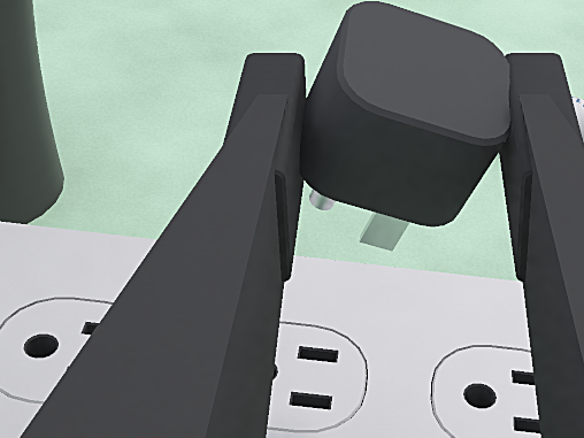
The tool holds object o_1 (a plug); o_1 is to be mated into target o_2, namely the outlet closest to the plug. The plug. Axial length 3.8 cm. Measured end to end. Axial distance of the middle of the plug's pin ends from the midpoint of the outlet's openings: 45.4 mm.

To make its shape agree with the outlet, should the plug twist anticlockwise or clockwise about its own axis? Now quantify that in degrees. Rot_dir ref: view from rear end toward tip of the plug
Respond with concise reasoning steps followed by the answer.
Across its tip, its midline runs from [308, 198] to [393, 222]
Matched to the outlet, that would run from [308, 196] to [393, 224]
So it's rolled about 3° anticlockwise
Final answer: Clockwise, 3°
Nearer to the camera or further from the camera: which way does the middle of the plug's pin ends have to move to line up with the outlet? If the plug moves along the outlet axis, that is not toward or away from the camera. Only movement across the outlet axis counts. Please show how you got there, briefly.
Tip at [351, 210], outlet at [289, 374]
Gap along the axis ≈ 45.4 mm
Pushed straight in, it lands at [333, 382]
Its miss has a component of 4.8 px nearer to the camera
Scale that way ≈ 3.69 px/mm
Offset = 4.8 / 3.69 = 1.3 mm
Final answer: Further
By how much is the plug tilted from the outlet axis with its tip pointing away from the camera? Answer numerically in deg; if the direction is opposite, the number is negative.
10
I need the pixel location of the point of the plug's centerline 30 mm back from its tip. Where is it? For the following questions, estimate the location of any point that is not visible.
[411, 100]
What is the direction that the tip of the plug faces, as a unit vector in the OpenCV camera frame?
[-0.36, 0.66, 0.66]
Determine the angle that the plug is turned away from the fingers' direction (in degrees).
76°
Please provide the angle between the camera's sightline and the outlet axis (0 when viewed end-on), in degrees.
43°
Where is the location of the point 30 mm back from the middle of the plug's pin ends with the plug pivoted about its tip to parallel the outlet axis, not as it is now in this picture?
[365, 71]
